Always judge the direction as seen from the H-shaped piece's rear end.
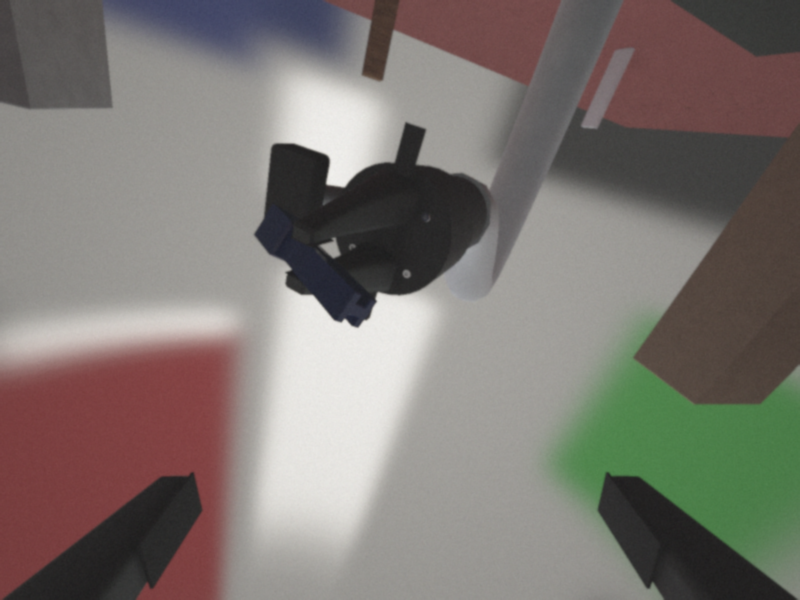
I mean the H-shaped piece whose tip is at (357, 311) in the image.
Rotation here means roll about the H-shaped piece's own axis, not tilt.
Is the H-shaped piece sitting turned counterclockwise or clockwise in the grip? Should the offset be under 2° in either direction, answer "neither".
counterclockwise
